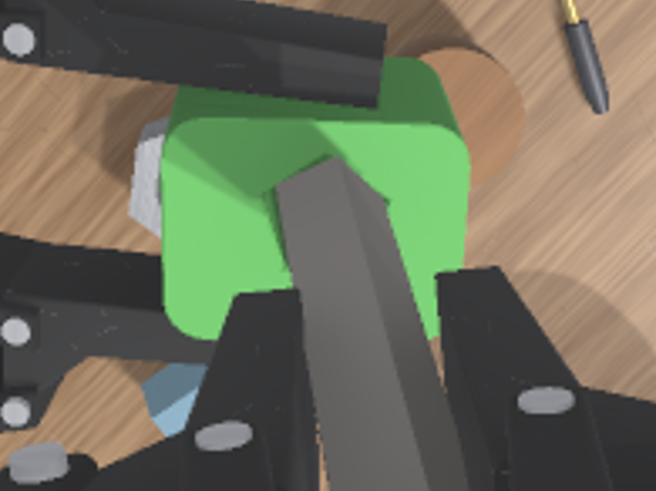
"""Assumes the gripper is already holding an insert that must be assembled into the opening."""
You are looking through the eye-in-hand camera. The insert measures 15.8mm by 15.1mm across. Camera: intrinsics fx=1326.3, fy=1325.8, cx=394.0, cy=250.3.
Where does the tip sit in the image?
(326, 206)

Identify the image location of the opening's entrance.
(323, 218)

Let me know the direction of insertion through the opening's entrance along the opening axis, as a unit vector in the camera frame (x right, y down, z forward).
[-0.07, -0.40, 0.91]

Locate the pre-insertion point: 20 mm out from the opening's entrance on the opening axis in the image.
(327, 274)

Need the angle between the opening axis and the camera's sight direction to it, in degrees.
22

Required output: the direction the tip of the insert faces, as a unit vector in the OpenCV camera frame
[-0.16, -0.51, 0.84]

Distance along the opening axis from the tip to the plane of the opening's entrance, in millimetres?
5.3 mm

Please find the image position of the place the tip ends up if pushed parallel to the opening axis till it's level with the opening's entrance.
(325, 193)

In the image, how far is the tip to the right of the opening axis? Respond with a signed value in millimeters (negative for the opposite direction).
+0.5

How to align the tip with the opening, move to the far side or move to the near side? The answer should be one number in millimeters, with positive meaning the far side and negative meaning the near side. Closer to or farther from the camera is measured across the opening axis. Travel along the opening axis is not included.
+4.1

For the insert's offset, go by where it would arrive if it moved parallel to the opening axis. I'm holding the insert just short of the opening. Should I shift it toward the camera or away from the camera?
I should shift it away from the camera.

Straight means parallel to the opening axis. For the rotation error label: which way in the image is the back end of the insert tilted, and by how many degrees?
Right, 5°

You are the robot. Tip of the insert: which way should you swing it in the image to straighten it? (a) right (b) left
a

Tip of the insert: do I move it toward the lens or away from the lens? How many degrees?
Away from the lens, 8°

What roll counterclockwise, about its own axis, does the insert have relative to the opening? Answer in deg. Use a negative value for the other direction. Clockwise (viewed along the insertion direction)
-9

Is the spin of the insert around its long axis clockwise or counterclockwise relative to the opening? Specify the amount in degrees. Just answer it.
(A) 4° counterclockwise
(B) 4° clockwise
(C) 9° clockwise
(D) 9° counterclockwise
C

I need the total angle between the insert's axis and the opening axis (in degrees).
9

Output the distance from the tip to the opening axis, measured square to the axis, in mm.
4.1
